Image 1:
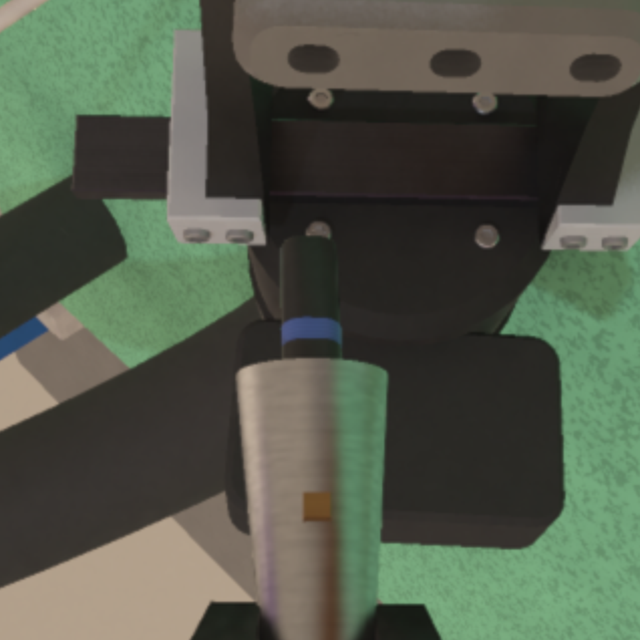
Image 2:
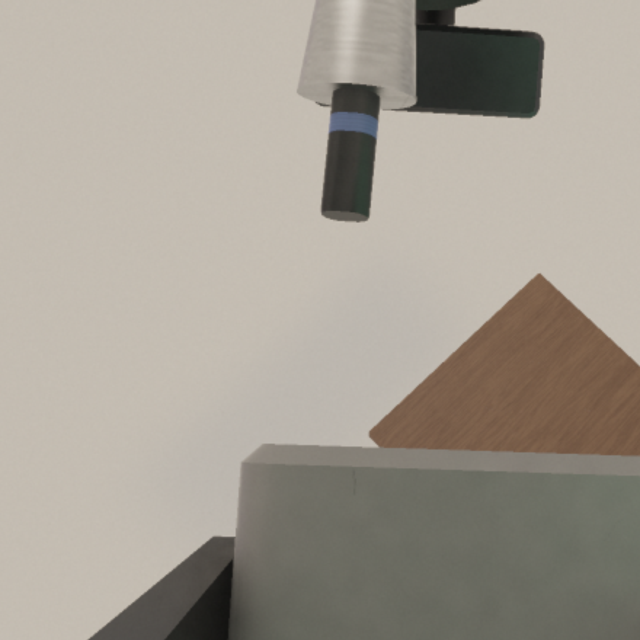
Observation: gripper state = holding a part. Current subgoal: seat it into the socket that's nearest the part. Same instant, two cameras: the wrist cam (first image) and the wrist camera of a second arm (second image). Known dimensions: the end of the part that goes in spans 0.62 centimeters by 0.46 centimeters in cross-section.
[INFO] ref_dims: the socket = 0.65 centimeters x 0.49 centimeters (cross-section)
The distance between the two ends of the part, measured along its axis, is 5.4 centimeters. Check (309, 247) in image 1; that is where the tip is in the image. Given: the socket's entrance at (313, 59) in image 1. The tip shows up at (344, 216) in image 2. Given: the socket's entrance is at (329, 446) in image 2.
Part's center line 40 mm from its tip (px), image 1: (317, 605)
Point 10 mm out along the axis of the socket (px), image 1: (312, 121)
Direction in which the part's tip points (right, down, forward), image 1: [-0.05, -0.87, 0.50]
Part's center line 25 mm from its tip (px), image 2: (362, 31)
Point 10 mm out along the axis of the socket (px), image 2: (334, 364)
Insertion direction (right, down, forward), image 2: [-0.03, 0.99, -0.12]
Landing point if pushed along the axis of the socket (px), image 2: (331, 446)
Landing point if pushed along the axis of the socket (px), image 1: (313, 51)
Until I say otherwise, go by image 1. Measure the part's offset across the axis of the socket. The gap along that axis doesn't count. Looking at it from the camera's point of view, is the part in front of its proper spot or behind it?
front
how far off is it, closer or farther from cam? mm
closer, 1.2 mm
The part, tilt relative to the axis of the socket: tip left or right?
Left
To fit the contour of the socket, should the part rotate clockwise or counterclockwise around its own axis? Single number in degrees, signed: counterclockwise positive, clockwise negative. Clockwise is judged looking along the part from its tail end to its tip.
+2
